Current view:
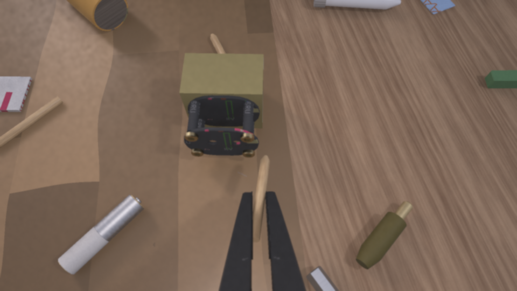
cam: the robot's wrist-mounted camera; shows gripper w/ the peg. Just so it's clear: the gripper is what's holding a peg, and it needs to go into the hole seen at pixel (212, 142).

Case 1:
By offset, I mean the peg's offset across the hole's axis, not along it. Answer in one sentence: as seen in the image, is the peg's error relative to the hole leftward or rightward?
Its error is rightward.

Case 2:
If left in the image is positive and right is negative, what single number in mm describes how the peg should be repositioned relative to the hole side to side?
+27 mm

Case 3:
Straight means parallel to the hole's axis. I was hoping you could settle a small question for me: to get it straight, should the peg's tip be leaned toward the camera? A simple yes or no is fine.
Yes

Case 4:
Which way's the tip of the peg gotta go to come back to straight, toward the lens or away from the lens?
Toward

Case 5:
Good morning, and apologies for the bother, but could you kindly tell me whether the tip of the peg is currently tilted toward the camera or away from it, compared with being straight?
Away

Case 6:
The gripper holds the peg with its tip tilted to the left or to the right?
The tip is tilted to the right.
